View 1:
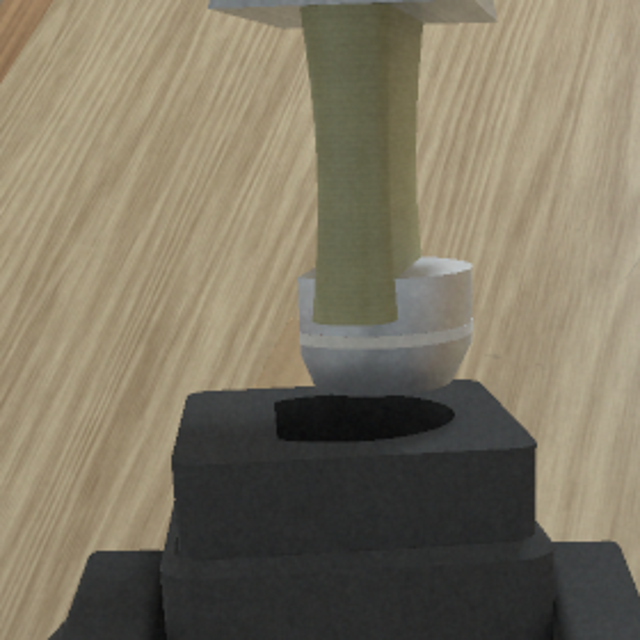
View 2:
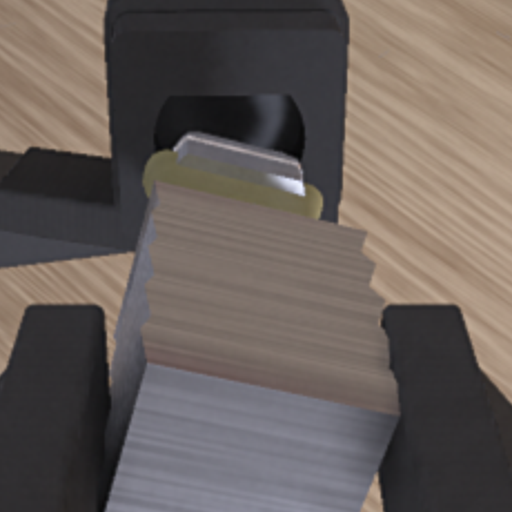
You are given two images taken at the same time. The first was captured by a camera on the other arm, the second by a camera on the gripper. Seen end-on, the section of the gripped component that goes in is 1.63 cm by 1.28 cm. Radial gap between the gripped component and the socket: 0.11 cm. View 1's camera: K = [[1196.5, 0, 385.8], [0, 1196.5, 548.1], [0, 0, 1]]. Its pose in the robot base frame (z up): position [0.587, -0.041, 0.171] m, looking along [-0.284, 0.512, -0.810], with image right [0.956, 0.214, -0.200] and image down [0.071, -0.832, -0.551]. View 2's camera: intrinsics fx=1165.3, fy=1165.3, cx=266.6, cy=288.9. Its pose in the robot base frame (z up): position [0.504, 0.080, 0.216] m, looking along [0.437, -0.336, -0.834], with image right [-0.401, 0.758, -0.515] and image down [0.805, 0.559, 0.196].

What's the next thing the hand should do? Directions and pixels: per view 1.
Roll the gripped component 15° anticlockwise, as seen from its tail end. Move the gripped component 2.6 mm to the left. Then guide it straight in.

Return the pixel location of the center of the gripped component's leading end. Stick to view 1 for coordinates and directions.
(374, 379)

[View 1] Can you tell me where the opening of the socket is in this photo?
(344, 416)

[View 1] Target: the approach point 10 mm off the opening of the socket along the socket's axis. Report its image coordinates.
(339, 295)

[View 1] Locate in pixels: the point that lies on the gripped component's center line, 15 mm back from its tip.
(370, 192)

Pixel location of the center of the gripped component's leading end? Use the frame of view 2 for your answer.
(232, 170)

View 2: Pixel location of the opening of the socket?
(229, 140)

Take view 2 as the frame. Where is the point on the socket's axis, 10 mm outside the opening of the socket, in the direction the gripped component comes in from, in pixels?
(232, 174)

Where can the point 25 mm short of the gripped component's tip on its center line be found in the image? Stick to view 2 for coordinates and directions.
(237, 271)

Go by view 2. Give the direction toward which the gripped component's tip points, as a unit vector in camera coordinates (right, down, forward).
[-0.04, -0.50, 0.86]

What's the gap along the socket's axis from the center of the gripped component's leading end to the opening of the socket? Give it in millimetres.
3.0 mm

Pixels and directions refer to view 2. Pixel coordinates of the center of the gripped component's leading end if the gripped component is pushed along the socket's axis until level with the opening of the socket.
(231, 160)

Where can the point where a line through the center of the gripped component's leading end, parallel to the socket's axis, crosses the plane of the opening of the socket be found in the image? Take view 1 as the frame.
(375, 414)

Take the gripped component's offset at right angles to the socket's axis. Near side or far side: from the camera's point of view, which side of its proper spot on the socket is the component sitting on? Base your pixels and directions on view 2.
Far side

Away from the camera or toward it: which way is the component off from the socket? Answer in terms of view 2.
away
